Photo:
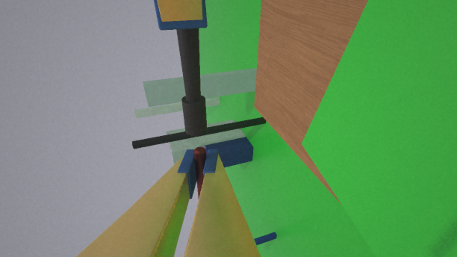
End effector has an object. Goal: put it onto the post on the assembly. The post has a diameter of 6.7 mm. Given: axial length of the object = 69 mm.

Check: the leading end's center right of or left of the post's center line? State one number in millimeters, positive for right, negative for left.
-1.0

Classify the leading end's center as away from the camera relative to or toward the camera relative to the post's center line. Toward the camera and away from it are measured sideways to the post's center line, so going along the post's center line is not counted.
Away

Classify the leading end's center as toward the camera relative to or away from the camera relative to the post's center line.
Away

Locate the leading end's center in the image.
[196, 130]

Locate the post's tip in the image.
[199, 148]

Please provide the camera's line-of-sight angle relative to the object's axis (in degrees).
59.4

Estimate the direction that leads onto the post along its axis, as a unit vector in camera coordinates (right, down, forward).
[-0.03, 0.79, 0.61]

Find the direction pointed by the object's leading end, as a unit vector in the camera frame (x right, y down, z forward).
[-0.03, 0.79, 0.61]

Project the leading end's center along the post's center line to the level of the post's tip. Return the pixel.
[197, 147]

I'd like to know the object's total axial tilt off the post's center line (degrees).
0.1
